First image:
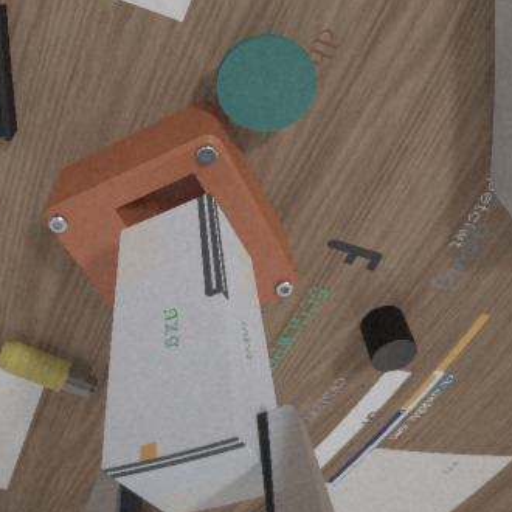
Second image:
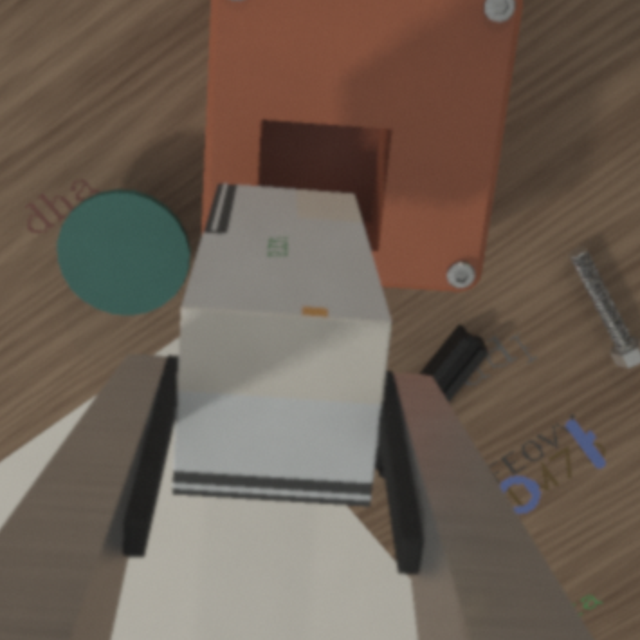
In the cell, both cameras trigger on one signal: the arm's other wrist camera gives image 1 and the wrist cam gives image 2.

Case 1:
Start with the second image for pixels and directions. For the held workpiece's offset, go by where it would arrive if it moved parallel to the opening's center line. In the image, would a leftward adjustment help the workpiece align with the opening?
No
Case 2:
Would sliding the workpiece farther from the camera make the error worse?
Yes
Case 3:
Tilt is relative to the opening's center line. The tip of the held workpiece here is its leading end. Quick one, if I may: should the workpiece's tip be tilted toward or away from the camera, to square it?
Toward
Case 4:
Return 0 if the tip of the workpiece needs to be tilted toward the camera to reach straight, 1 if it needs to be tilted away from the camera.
0
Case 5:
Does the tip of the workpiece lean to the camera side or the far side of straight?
It leans to the far side, by 5°.
